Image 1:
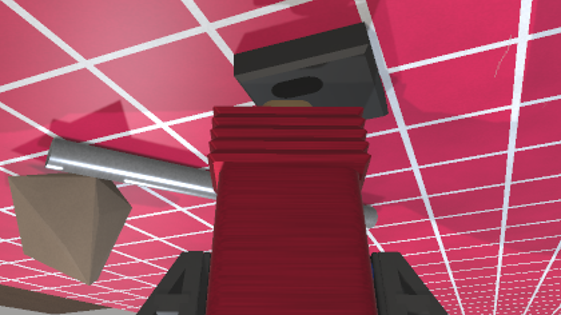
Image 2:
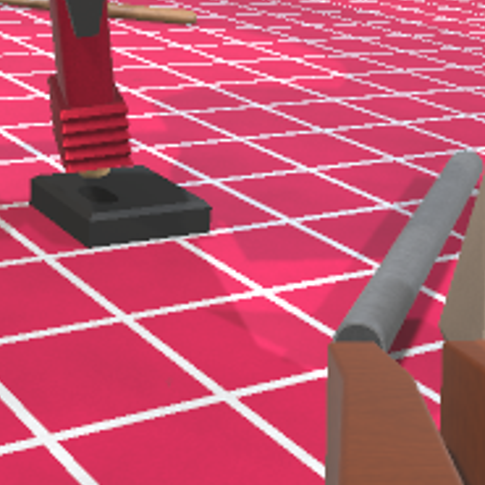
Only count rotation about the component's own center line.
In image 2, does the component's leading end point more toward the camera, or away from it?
Away
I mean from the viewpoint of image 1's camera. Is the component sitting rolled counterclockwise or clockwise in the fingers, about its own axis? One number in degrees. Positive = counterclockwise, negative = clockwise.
0
